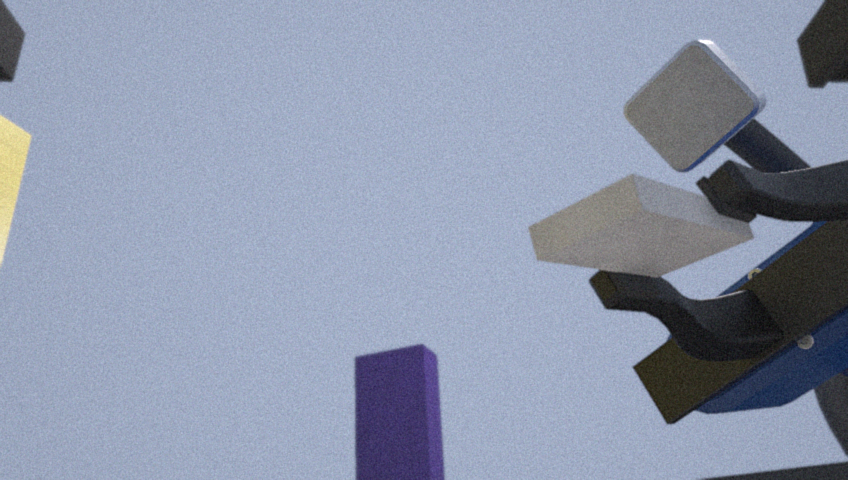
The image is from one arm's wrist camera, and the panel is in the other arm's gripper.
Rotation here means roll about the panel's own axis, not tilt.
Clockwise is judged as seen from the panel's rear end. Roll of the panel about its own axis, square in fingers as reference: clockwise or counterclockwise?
Counterclockwise

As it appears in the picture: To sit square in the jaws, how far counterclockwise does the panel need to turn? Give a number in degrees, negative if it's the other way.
17

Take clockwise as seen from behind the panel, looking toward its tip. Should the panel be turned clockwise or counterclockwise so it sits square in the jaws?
Clockwise

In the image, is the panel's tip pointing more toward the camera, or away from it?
Toward

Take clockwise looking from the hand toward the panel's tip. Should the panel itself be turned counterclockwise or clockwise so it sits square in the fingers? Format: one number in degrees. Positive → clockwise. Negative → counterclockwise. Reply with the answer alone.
17
